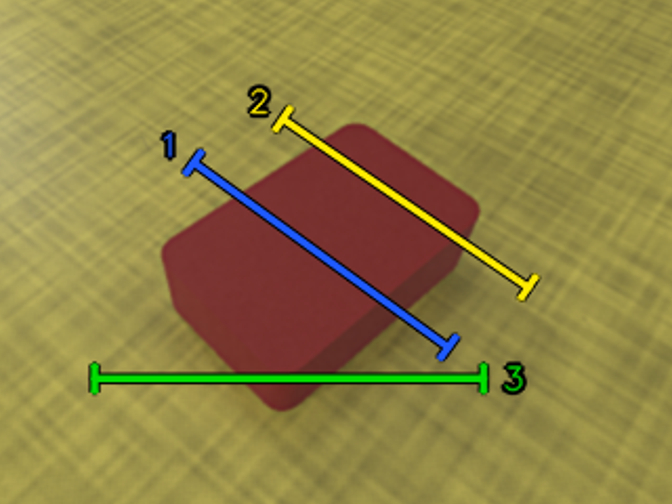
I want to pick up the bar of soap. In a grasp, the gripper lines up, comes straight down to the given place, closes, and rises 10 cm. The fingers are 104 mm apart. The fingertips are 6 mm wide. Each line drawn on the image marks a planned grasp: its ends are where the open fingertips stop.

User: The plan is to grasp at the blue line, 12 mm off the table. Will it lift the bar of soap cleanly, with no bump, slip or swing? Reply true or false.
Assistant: true
